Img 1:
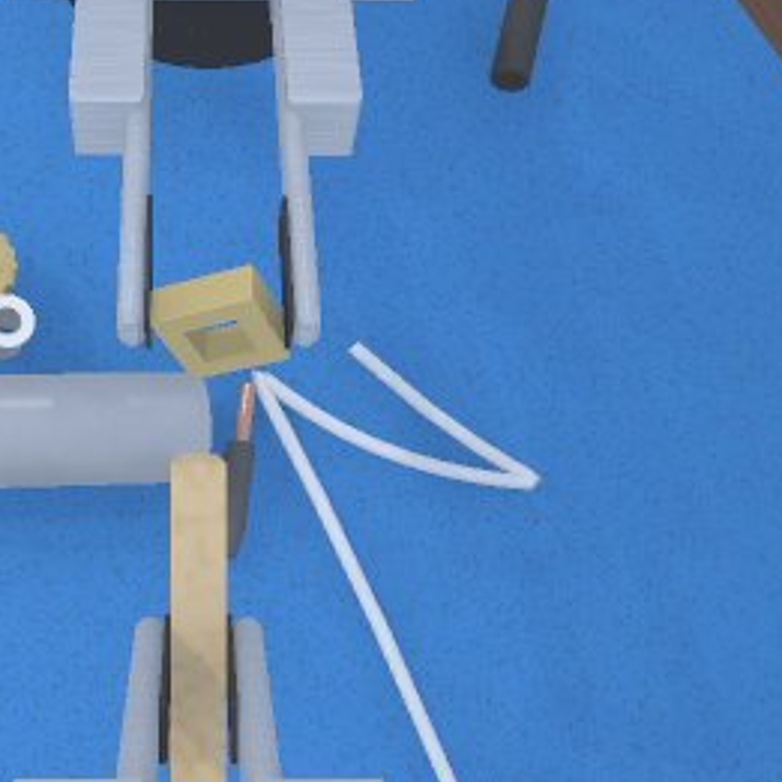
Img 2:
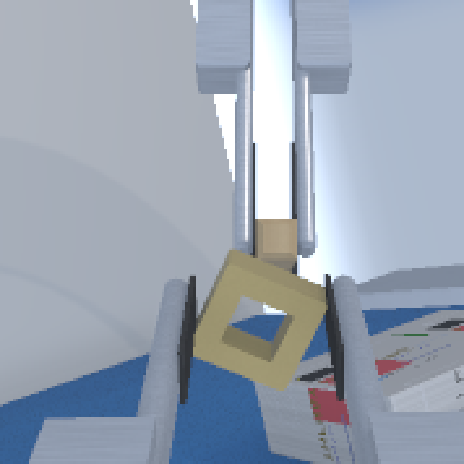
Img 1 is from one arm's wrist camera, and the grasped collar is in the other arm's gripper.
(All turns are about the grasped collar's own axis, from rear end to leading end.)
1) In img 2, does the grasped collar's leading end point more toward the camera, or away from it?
away

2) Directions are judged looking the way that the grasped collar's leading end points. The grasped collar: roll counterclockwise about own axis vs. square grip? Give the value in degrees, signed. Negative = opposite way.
-25

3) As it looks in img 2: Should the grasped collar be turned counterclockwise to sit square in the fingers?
yes

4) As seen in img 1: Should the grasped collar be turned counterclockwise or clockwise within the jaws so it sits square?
clockwise
